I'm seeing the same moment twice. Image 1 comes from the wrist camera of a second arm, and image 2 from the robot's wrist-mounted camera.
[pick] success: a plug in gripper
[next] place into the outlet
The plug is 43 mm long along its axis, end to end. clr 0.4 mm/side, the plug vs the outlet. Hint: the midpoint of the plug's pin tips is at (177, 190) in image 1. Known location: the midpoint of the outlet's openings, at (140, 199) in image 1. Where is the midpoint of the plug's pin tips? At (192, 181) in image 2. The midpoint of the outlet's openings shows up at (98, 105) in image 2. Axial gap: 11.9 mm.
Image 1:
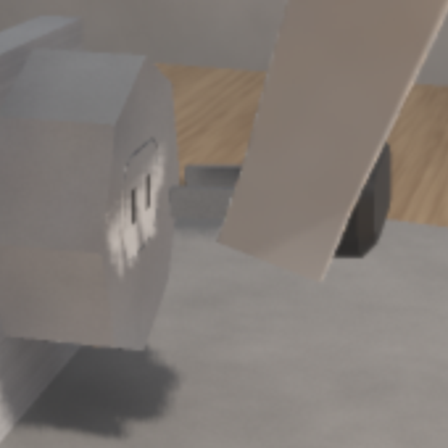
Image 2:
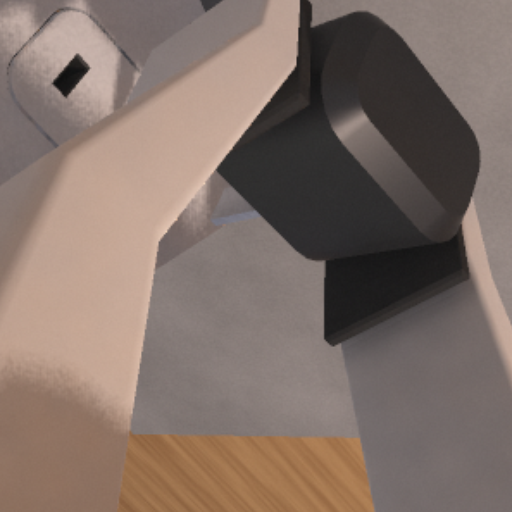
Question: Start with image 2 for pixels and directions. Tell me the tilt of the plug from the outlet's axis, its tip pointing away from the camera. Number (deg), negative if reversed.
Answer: 3

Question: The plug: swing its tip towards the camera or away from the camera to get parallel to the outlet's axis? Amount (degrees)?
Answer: Towards, 3 deg

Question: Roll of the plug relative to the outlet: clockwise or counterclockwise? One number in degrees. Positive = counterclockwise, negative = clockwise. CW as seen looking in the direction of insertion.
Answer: 7

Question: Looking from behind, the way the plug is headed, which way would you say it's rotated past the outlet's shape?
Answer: Counterclockwise.

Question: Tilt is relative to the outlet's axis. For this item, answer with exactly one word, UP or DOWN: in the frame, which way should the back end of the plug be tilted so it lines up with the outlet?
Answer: UP

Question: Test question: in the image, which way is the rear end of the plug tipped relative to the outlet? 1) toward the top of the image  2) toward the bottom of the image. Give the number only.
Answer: 2

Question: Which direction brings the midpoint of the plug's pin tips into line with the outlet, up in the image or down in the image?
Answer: Up

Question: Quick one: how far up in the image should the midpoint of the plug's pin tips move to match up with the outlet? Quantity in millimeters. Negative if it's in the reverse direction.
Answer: 16.4

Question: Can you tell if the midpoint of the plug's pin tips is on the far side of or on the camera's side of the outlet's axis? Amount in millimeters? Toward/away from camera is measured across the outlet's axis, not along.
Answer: Far side, 0.1 mm
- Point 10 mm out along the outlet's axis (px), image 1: (184, 202)
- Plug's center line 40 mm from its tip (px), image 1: (368, 193)
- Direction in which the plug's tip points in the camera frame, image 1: [-0.97, -0.05, 0.25]
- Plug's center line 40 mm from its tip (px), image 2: (404, 128)
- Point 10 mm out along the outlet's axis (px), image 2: (139, 85)
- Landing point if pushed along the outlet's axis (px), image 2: (141, 200)
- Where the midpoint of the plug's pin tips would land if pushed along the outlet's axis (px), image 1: (122, 186)
